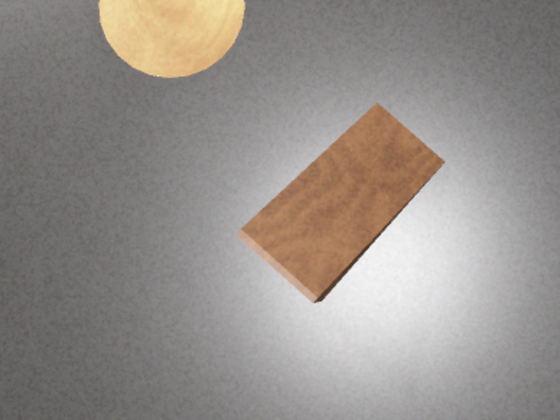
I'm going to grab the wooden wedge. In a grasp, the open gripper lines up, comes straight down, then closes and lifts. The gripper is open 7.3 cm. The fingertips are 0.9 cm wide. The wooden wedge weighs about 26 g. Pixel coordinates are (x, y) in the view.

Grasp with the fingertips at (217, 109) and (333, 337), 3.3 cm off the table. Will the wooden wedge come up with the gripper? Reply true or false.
true
